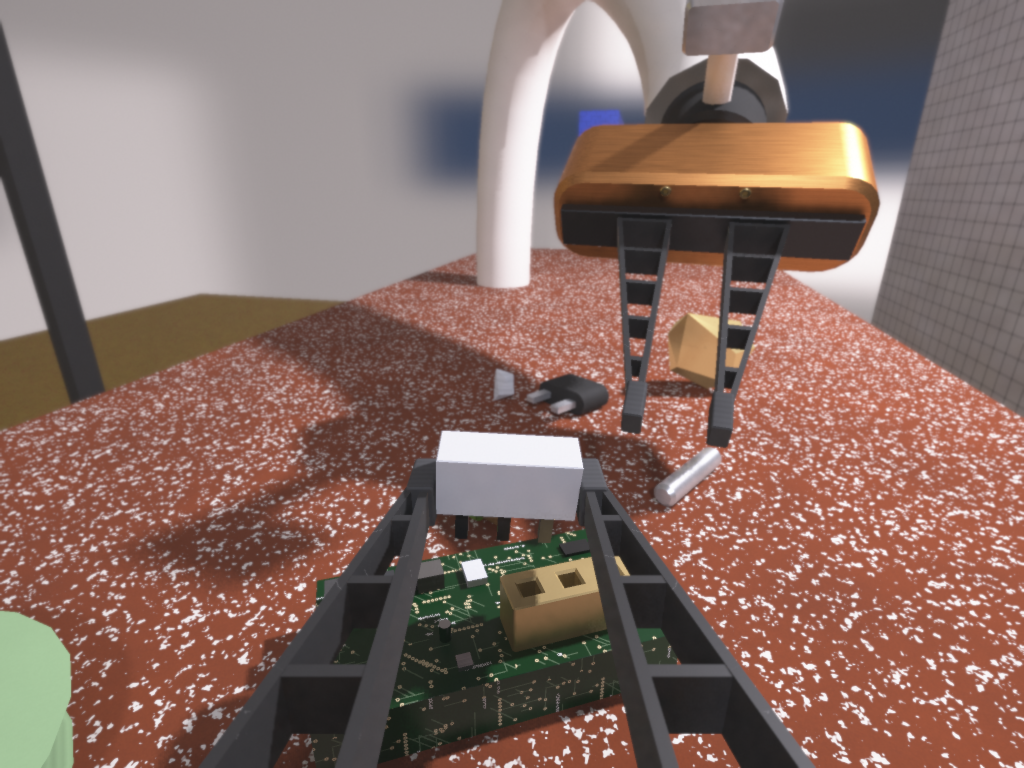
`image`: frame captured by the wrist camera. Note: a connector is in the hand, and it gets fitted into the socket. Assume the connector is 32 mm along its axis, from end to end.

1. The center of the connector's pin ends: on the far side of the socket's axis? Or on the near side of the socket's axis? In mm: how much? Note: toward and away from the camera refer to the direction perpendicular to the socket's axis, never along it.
Far side, 7.2 mm

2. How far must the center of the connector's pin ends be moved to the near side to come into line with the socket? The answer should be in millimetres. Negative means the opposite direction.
7.2

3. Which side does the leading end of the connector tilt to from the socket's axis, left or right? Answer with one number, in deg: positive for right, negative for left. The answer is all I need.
-4

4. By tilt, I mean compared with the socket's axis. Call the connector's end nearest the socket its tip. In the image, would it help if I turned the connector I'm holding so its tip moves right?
Yes

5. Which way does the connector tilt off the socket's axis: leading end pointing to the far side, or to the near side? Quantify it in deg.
Far side, 10°

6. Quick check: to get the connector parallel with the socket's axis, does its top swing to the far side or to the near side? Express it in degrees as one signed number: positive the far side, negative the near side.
10

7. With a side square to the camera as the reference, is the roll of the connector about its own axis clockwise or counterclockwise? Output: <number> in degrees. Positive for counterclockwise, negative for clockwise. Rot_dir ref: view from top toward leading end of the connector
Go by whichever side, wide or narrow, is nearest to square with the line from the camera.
3

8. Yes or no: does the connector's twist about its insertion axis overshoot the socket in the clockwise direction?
Yes

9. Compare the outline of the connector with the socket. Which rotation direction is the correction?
Counterclockwise

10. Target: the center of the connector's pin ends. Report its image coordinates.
(502, 536)

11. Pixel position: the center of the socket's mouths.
(569, 577)

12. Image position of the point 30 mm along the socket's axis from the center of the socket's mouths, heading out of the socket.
(574, 484)

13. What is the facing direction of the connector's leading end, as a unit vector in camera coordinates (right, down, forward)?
[-0.06, 0.86, 0.51]

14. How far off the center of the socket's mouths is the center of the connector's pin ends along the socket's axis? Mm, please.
7.7 mm

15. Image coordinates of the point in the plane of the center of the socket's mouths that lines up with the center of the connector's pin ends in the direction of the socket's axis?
(502, 558)
